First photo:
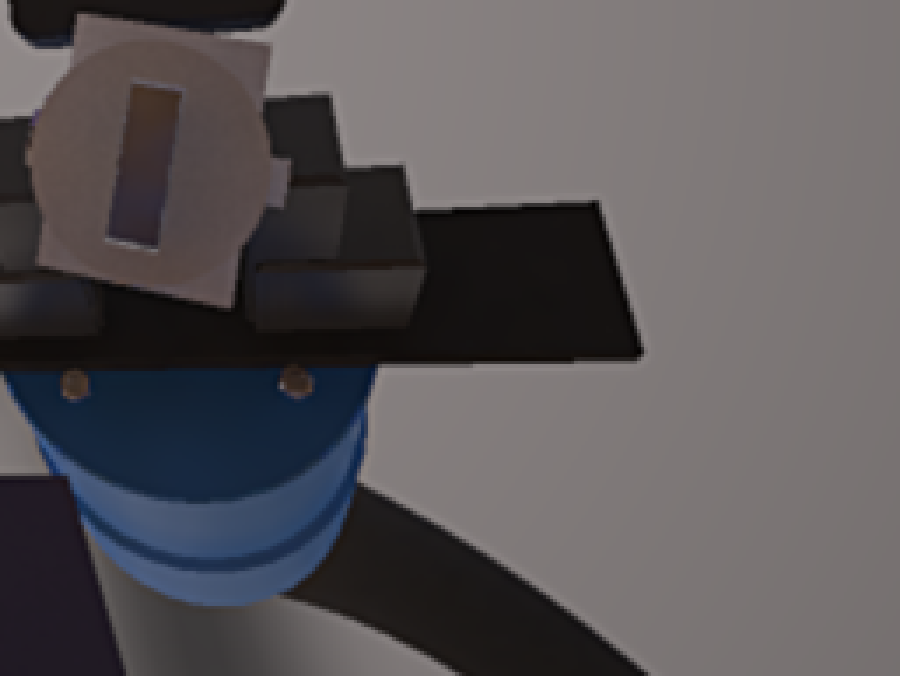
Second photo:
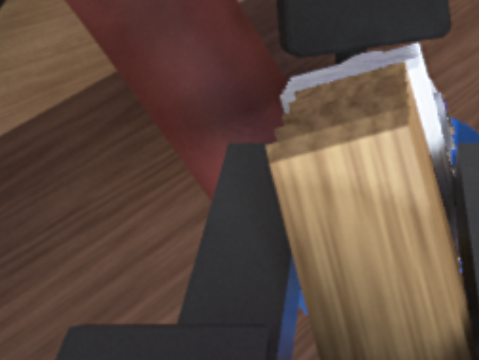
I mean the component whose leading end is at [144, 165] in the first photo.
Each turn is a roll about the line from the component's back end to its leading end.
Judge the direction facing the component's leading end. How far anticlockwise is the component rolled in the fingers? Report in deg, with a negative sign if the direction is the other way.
-15

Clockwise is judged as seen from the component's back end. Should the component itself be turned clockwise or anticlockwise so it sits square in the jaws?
Clockwise

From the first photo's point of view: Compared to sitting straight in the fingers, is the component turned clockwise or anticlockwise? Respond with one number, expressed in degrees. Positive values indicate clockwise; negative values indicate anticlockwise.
15

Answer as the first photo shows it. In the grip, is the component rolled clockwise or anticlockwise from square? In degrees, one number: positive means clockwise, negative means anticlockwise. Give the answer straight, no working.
15
